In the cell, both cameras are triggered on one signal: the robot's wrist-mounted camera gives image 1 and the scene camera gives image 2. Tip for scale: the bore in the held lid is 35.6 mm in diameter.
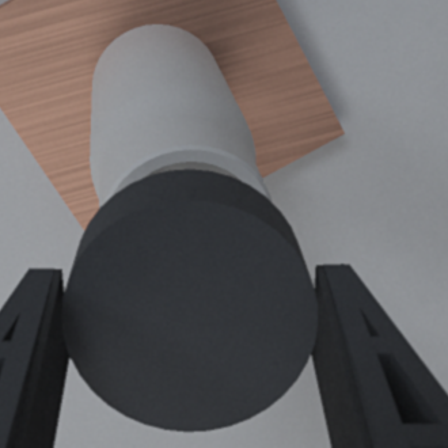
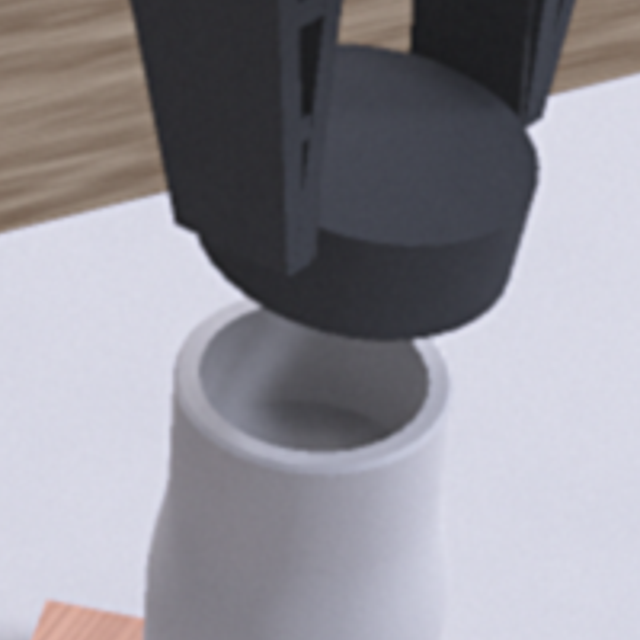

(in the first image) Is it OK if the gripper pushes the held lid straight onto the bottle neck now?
No. Tilt the held lid's back end 4° right and 6° away from the camera, pivoting on its leading end. Shift the held lid 1.8 mm right and 2.6 mm away from the camera. Then slide it straight on.
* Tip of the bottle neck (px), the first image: (188, 228)
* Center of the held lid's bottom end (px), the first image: (188, 277)
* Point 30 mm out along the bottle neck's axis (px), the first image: (207, 316)
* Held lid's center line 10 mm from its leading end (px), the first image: (189, 306)
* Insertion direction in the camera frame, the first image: [-0.08, -0.33, 0.94]
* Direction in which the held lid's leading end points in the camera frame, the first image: [0.02, -0.25, 0.97]
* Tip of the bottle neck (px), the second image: (313, 375)
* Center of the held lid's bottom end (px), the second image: (351, 237)
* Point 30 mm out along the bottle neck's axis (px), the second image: (329, 183)
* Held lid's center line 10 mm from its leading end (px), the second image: (368, 171)
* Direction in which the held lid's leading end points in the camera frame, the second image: [-0.12, 0.75, 0.64]
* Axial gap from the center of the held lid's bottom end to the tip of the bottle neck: 21.8 mm
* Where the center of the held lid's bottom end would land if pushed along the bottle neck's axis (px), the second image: (339, 375)
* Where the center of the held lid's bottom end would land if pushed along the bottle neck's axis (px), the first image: (176, 218)
